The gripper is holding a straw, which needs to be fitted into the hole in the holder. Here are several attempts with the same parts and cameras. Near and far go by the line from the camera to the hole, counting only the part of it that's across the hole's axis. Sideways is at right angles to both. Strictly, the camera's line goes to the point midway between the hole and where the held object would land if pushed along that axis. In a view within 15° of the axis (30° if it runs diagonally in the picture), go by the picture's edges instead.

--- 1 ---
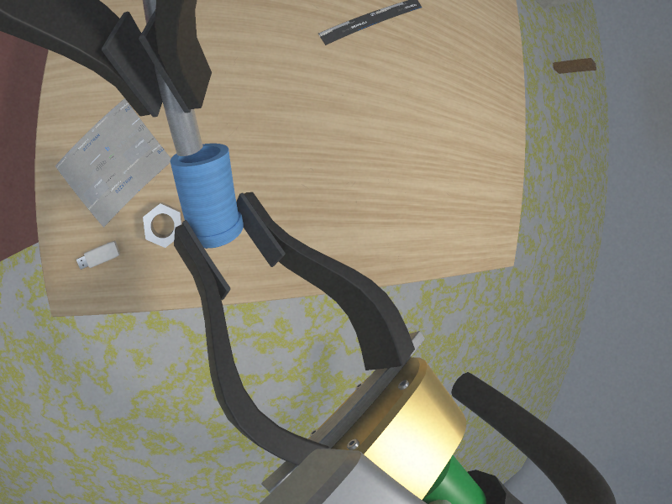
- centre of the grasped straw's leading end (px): x=189, y=149

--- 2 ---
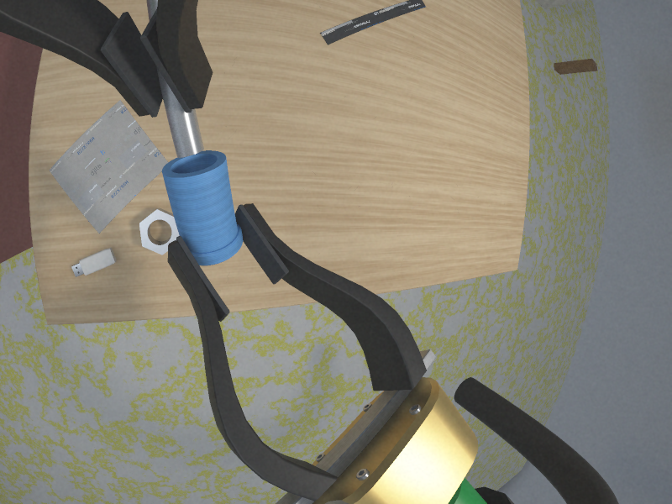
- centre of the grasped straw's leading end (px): x=190, y=152

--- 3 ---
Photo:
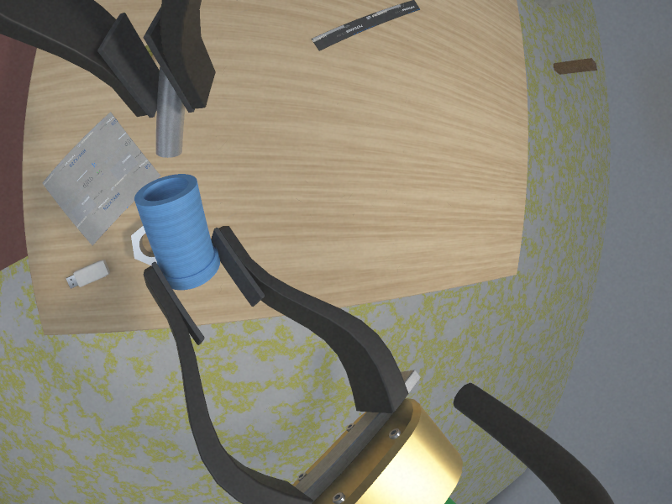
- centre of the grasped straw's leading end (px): x=169, y=151

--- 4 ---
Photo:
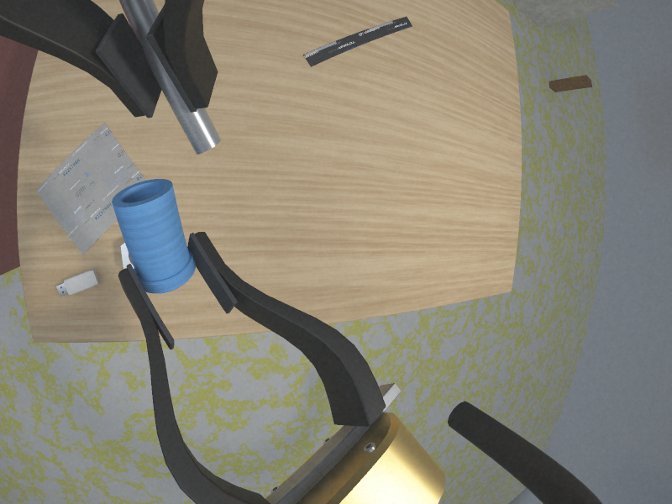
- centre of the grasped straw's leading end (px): x=208, y=146

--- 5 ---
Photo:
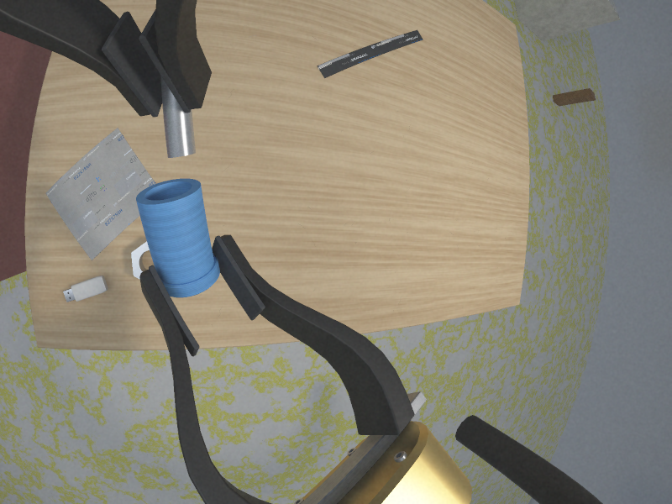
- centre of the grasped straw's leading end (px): x=181, y=155

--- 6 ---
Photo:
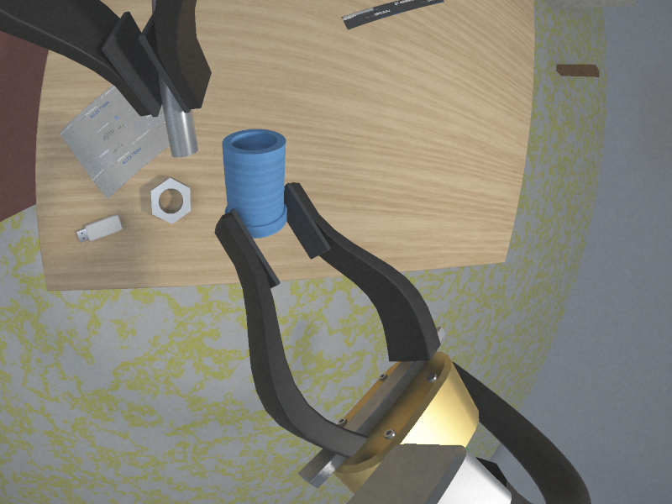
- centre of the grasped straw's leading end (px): x=184, y=152

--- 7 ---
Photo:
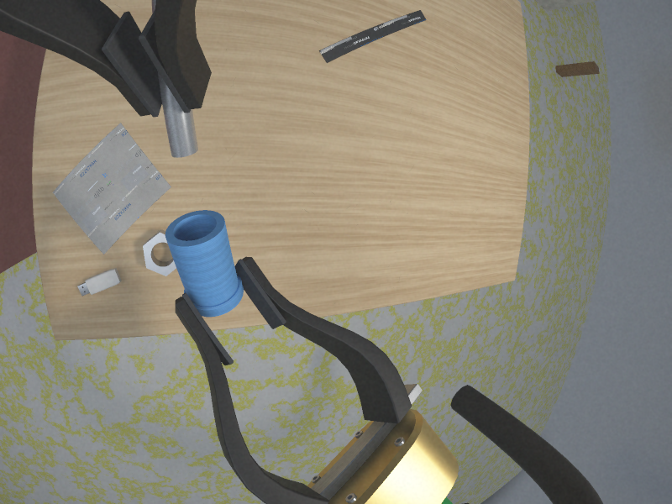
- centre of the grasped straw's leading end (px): x=184, y=152

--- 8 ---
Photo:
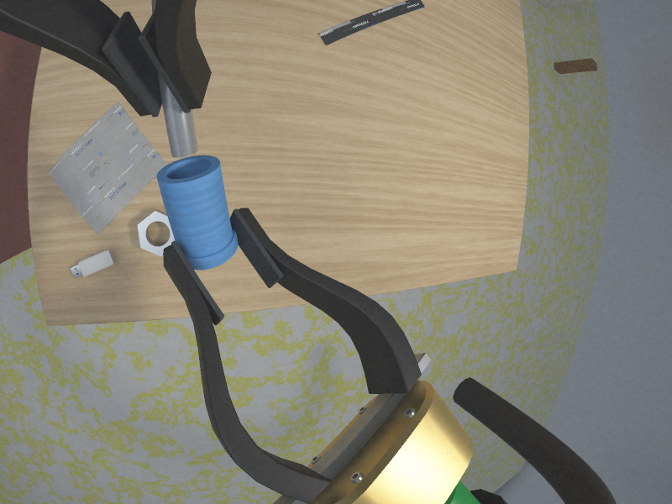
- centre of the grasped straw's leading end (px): x=184, y=152
